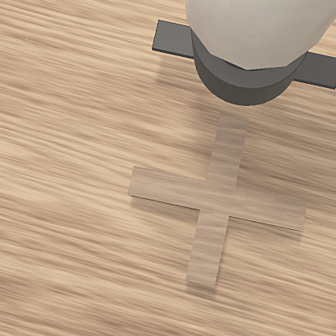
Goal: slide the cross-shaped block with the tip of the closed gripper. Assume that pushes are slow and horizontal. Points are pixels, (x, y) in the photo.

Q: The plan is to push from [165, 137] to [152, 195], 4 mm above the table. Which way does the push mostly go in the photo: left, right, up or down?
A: down

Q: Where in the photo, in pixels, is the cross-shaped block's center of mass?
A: [217, 199]

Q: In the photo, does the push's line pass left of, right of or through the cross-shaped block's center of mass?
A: Left of it

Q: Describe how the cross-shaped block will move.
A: It slides, and turns counterclockwise by about 15° (seen from above).
